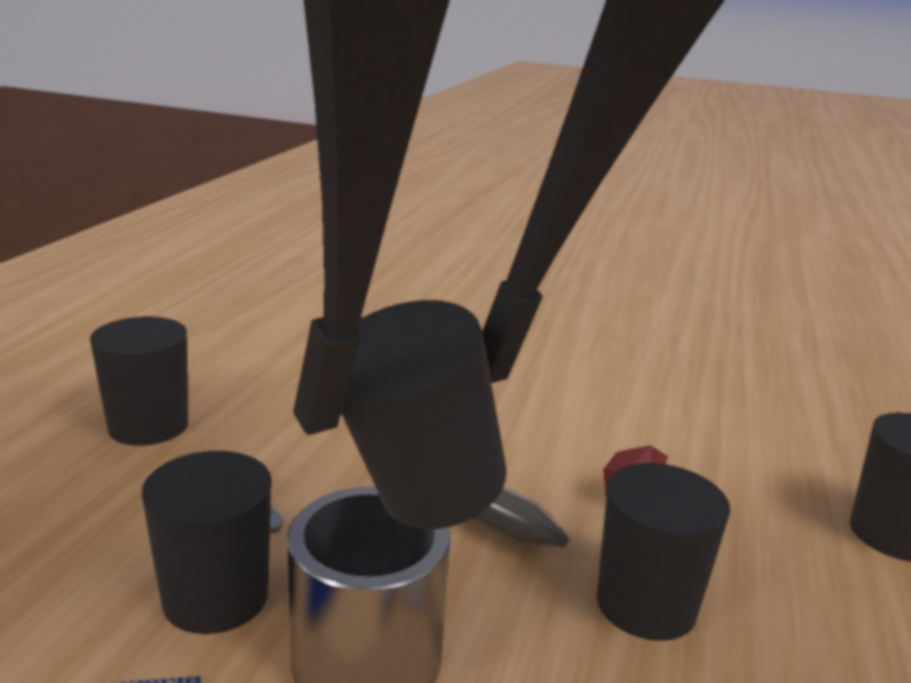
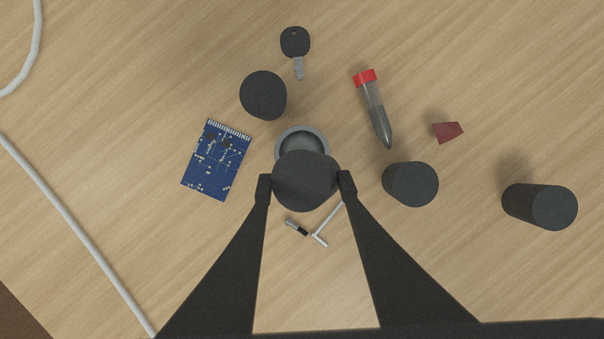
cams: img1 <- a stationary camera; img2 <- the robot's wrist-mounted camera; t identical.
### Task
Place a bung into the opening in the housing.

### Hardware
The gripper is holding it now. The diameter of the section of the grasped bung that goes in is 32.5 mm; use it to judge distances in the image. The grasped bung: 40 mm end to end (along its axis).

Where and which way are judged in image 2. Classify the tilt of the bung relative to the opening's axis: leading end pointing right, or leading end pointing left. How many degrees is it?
Right, 19°
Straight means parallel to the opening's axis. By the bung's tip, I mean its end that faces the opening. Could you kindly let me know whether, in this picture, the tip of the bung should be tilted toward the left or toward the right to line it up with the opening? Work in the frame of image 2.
The tip should be tilted toward the left.
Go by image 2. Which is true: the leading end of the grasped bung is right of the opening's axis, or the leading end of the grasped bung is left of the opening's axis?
Right
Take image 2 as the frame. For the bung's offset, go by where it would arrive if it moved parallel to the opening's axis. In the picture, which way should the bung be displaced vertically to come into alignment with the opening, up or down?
Up
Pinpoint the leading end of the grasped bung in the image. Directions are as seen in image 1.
[443, 479]
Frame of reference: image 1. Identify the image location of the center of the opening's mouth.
[369, 532]
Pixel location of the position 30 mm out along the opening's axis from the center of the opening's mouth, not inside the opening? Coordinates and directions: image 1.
[372, 430]
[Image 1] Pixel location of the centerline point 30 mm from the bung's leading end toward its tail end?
[412, 381]
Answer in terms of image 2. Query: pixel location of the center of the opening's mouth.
[301, 153]
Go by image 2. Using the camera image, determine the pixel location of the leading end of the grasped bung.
[319, 176]
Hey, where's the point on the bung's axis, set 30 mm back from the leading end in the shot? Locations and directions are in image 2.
[305, 179]
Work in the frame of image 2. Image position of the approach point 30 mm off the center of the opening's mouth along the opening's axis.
[302, 153]
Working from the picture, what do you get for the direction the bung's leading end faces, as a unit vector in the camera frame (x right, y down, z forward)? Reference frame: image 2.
[0.32, -0.04, 0.95]
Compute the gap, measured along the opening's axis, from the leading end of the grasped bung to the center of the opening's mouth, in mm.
21.6 mm
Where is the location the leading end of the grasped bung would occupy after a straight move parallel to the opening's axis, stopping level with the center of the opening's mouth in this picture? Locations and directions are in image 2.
[317, 174]
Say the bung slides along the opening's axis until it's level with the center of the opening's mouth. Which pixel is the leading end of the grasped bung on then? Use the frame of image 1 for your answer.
[438, 553]
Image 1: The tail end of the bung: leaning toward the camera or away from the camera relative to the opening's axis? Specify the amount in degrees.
Toward, 10°
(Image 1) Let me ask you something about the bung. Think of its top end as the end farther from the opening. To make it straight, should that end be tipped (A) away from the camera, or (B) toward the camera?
A
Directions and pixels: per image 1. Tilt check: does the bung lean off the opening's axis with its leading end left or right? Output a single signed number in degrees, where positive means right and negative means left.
16
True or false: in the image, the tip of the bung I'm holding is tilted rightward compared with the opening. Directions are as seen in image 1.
True
